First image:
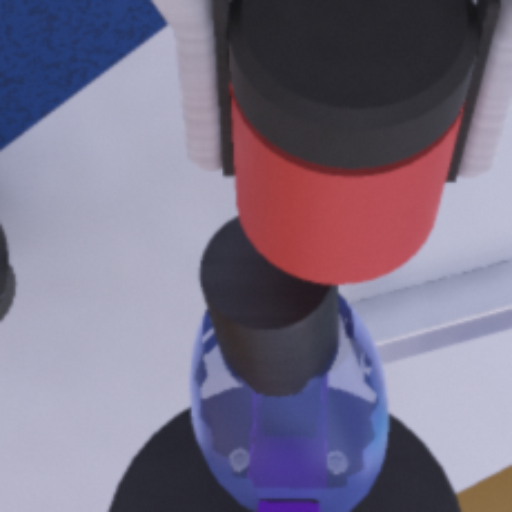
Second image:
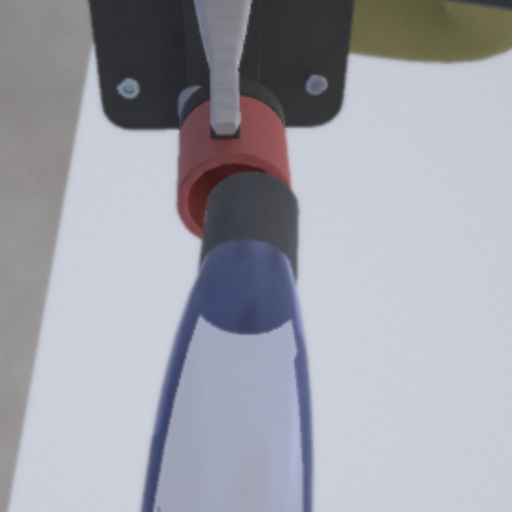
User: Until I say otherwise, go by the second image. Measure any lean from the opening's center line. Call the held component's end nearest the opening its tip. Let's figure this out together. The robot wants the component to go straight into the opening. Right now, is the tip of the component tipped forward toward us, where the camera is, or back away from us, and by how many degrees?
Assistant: Forward toward us, 4 degrees.
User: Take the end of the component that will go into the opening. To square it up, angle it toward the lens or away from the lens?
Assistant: Away from the lens
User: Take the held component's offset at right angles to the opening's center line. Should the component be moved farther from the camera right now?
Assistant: Yes
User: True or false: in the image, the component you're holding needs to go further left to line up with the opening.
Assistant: True
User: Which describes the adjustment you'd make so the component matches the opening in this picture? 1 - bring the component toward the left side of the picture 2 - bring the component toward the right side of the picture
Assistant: 1
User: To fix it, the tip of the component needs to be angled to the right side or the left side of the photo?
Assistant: It needs to be angled to the left side.
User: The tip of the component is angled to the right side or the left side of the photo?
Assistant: It is angled to the right side.
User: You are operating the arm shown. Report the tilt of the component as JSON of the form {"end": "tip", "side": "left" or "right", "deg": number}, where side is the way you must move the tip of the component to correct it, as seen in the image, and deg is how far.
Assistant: {"end": "tip", "side": "left", "deg": 5}
